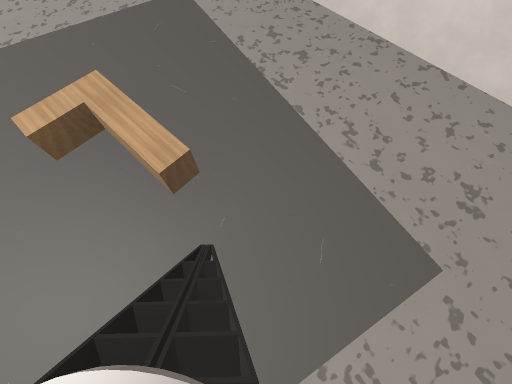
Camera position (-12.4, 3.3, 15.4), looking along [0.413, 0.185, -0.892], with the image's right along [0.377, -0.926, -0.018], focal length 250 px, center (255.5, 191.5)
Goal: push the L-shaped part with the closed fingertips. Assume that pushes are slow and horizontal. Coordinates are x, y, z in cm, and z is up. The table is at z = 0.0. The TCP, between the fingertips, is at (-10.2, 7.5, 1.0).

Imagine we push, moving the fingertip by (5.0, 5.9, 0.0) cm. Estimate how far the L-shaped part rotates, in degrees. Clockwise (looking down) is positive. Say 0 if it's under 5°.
-9

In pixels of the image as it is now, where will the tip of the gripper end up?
(165, 152)

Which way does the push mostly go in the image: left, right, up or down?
up
